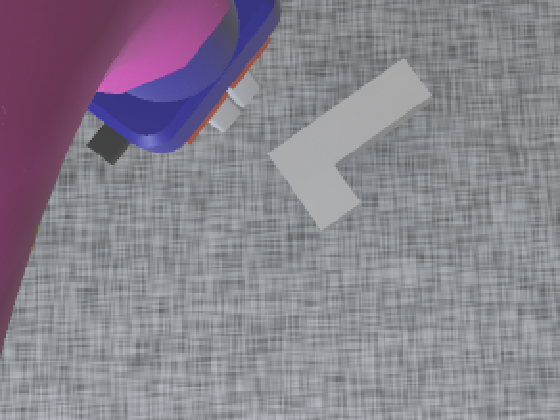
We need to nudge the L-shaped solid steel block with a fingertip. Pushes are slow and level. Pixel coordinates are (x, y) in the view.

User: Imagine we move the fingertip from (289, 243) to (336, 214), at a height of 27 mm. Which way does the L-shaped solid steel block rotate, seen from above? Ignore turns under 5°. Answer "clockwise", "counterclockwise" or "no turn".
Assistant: counterclockwise

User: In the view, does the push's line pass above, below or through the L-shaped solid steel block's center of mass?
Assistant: Below it

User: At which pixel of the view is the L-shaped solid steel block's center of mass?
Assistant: (346, 143)

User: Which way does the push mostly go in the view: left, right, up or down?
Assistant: right
